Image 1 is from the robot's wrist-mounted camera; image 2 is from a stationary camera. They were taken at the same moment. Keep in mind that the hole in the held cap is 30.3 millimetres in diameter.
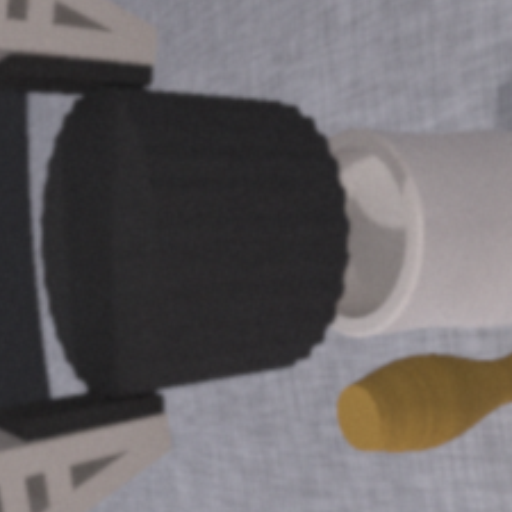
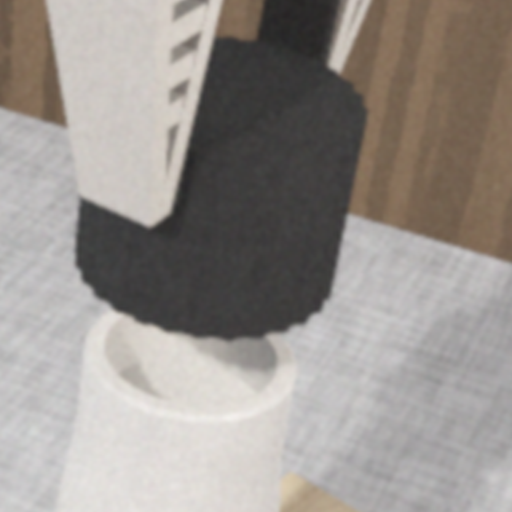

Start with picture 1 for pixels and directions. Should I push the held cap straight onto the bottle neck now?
Yes. It's lined up and straight, so guide it straight on.
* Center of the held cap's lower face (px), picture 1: (266, 235)
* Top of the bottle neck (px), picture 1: (347, 233)
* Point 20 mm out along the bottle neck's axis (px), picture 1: (229, 238)
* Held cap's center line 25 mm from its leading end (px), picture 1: (93, 243)
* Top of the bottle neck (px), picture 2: (191, 352)
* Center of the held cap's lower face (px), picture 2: (203, 265)
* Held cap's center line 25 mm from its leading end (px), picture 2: (228, 97)
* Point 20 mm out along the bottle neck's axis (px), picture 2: (209, 229)
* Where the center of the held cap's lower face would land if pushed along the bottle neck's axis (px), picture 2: (190, 351)
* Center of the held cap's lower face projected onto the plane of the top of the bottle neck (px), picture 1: (347, 231)
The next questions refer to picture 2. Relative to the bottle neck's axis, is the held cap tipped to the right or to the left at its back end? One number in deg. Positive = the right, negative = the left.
0
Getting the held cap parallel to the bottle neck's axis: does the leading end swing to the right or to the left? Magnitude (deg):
0°
